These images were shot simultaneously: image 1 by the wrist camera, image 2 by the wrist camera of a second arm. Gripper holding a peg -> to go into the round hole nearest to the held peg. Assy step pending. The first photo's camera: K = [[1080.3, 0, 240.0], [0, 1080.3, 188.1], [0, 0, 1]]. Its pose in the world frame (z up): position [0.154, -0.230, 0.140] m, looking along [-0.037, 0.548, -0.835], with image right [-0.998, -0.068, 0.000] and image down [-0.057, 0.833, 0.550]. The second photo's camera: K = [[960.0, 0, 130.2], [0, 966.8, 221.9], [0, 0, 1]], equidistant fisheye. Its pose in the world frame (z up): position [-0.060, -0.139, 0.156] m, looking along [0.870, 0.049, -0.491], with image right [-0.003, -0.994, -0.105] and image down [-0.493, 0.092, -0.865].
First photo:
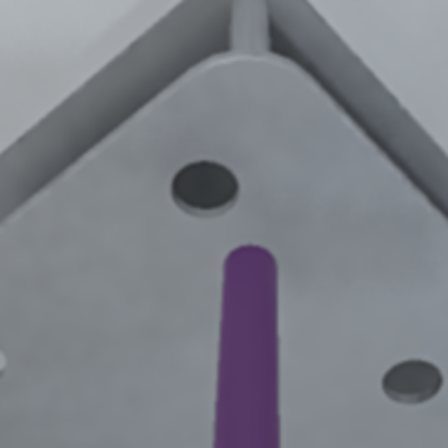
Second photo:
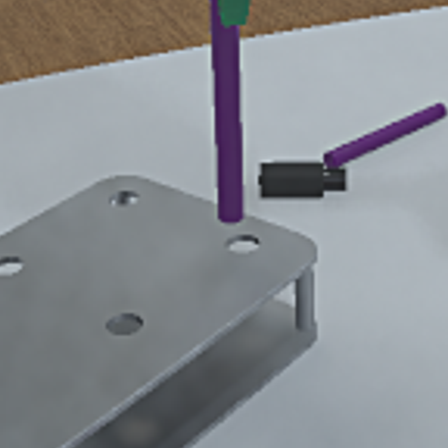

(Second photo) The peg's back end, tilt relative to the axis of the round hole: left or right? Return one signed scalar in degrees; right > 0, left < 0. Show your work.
Leading end at x=231, y=218
30 mm back along its center line: x=227, y=105
If it were straight, that would be at x=223, y=107
The difference has a component of 3.8 px right
At about 4.25 px/mm, that's 3.8 / 4.25 = 0.9 mm
Its back end leans asin(0.9 / 30) = 2° that way, so its leading end points left
Answer: +2
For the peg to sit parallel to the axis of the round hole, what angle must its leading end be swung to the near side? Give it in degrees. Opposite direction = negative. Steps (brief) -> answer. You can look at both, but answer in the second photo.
Leading end at x=231, y=218
30 mm back along its center line: x=227, y=105
If it were straight, that would be at x=223, y=107
The difference has a component of 1.3 px to the far side
At about 1.68 px/mm, that's 1.3 / 1.68 = 0.8 mm
Its back end leans asin(0.8 / 30) = 2° that way, so its leading end points to the near side
Answer: -2
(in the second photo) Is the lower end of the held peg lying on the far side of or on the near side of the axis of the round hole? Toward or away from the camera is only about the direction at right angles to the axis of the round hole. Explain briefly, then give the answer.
The second photo: leading end at x=231, y=218, round hole at x=242, y=243
The first photo: leading end at x=250, y=264, round hole at x=205, y=190
Let g be the gap along the axis, d the offset away from the second photo's camera, and s the offset to the right in the second photo
s ≈ -2.6 mm
In the second photo it looks 6.2 mm out along the axis: 0.86 g + 0.52 d = 6.2
In the first photo it looks 5.8 mm across the axis (right is positive): -1.0 d + 0.08 s = 5.8
Solving: g = 10.8 mm, d = -6.0 mm
Answer: near side
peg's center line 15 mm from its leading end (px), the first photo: x=248, y=346
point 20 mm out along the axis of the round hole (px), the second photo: x=238, y=174
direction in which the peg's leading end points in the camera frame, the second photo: [0.07, 0.88, 0.47]
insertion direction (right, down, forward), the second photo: [0.10, 0.86, 0.49]
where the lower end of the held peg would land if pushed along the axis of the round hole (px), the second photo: x=233, y=256
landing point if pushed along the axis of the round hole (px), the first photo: x=249, y=212
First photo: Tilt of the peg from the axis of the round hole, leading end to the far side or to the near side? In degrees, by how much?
2° to the far side
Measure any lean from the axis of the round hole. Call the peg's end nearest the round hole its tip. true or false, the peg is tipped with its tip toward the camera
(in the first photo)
false
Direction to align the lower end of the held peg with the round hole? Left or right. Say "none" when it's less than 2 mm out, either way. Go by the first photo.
left
